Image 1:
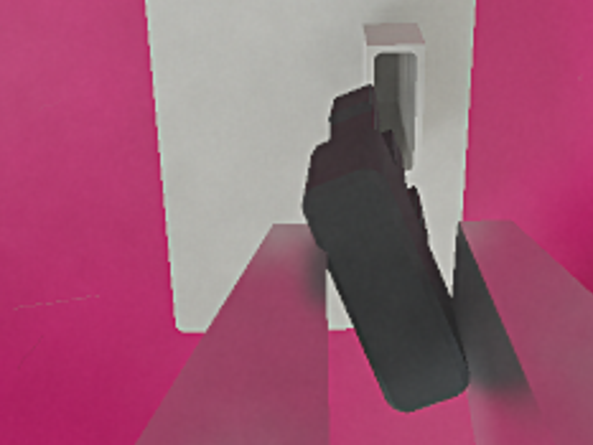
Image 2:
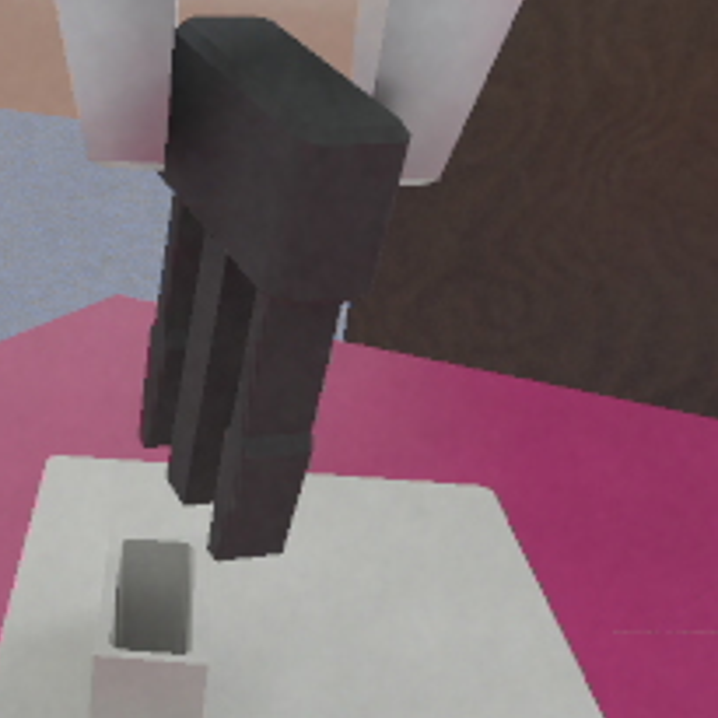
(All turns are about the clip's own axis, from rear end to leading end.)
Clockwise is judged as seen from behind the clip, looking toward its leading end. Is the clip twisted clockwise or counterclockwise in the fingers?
counterclockwise
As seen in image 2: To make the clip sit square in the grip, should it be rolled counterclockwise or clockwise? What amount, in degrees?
22.4° clockwise
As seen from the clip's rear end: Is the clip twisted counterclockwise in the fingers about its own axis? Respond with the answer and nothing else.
yes
